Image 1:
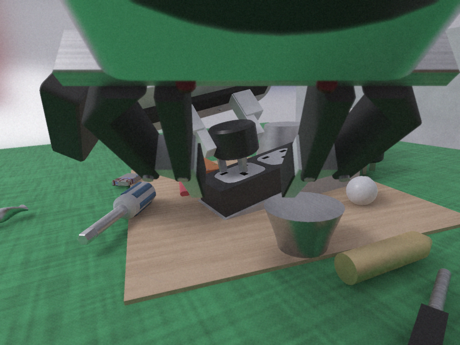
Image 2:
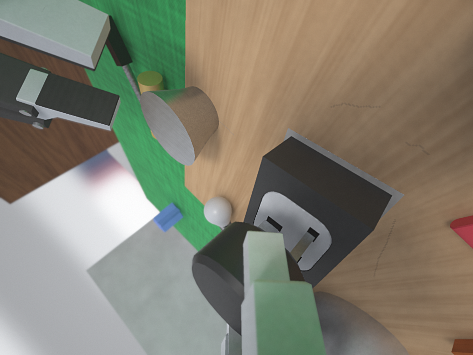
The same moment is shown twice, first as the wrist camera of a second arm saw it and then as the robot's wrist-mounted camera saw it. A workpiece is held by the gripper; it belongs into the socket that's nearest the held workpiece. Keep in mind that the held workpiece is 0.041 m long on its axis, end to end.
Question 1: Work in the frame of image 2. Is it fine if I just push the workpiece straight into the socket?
Yes. It's lined up and straight, so slide it straight in.
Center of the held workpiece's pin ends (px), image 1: (239, 169)
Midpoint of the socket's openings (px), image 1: (239, 171)
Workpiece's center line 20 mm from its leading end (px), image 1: (235, 148)
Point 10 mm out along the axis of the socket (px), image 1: (237, 161)
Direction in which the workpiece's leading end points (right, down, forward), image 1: [0.18, 0.91, 0.37]
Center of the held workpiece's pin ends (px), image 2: (283, 236)
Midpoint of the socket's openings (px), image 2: (286, 233)
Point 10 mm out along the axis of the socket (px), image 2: (274, 246)
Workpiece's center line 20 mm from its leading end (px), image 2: (258, 265)
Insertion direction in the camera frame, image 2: [0.66, -0.47, 0.59]
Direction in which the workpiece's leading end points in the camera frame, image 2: [0.66, -0.47, 0.59]
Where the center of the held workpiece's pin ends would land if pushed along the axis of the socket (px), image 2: (286, 233)
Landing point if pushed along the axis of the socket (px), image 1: (239, 171)
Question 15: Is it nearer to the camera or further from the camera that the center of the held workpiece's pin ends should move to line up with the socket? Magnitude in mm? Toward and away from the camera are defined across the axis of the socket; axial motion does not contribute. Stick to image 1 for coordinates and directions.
0.2 mm further
